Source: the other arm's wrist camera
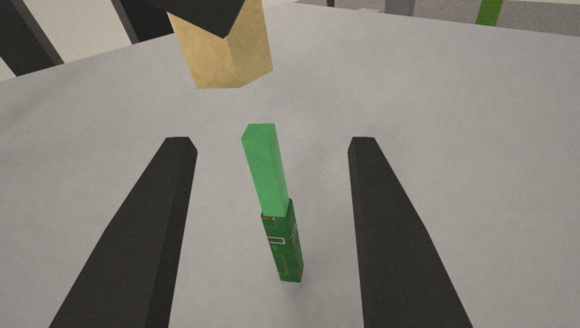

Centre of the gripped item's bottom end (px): (232, 72)
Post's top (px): (258, 131)
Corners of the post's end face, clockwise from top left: (248, 123), (275, 123), (268, 140), (240, 139)
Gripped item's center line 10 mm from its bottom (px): (224, 42)
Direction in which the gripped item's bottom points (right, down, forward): [0.11, 0.76, 0.64]
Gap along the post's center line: 29.8 mm
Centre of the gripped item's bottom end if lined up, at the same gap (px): (242, 64)
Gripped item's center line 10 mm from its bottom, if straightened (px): (224, 42)

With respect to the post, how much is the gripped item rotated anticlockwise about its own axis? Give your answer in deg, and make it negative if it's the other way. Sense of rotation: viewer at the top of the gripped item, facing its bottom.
-2

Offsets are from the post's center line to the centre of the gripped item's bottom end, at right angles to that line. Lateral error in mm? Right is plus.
-3.9 mm

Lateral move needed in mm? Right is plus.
3.9 mm

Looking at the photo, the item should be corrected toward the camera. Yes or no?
No

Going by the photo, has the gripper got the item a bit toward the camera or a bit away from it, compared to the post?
A bit toward the camera, 5.9 mm.
